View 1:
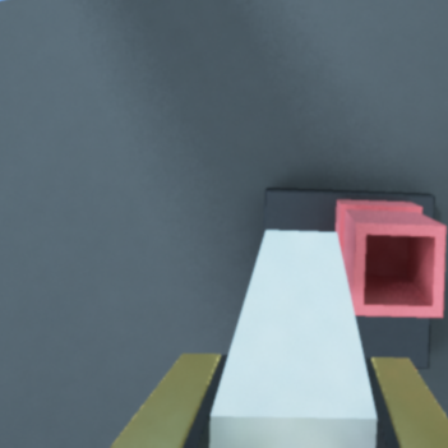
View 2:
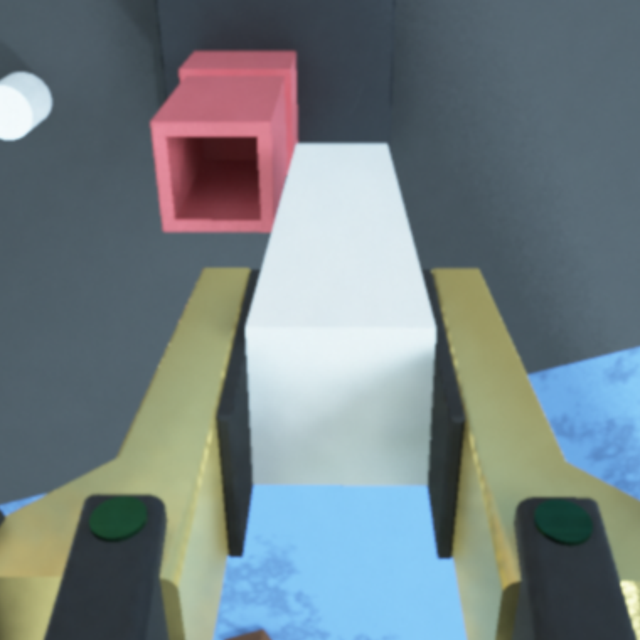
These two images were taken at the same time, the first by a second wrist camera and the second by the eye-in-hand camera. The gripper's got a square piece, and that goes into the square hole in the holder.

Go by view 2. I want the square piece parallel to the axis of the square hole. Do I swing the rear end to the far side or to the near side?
far side
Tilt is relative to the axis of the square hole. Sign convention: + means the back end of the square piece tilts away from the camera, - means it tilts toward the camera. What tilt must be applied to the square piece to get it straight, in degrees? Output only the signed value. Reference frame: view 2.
+6
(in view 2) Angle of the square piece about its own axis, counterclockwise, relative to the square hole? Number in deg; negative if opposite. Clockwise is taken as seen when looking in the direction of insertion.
0
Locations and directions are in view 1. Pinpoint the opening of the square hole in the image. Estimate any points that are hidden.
(399,270)
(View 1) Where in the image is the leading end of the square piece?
(300,266)
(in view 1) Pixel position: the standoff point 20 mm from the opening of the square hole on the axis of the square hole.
(410,284)
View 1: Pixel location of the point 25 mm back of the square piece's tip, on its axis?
(299,293)
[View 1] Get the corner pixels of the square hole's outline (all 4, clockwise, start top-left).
(366,234), (435,236), (432,306), (363,304)
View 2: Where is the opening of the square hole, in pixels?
(214,179)
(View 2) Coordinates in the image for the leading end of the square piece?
(341,188)
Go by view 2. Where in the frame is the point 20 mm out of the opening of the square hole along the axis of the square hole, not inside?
(201,209)
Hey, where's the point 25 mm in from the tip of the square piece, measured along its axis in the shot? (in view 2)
(341,217)
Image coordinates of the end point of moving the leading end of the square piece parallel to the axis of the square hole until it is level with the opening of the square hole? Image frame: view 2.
(341,183)
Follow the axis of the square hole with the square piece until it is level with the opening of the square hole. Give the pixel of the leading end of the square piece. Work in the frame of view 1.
(300,264)
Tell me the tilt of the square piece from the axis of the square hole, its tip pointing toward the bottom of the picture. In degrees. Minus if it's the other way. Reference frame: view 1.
-6
